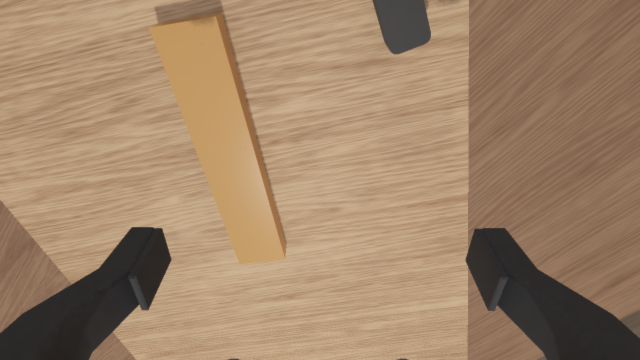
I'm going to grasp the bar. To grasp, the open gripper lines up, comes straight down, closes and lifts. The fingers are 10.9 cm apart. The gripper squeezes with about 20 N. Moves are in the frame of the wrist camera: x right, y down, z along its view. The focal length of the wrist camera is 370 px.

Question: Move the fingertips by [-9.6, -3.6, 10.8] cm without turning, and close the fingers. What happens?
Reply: A finger hits the bar on the way in.

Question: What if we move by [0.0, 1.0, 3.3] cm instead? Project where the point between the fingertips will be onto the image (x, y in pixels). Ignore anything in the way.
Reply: [318, 253]

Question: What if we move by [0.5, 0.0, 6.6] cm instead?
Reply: [328, 222]
